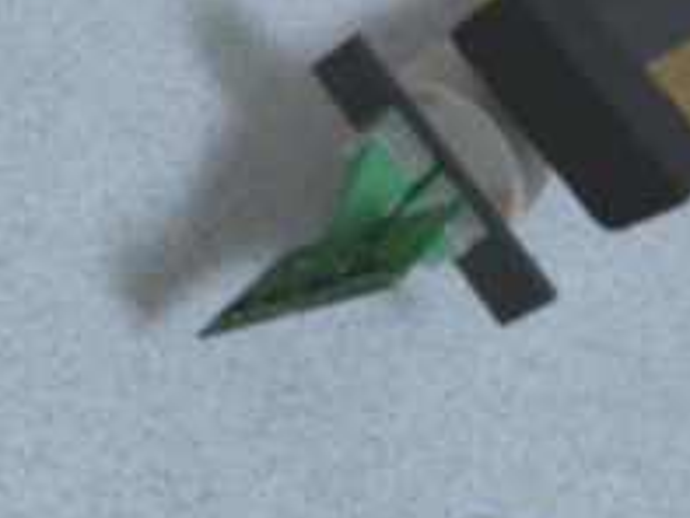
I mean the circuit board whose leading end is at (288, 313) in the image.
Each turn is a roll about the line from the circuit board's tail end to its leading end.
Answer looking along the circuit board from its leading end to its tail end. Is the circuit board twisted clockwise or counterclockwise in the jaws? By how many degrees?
11 deg clockwise
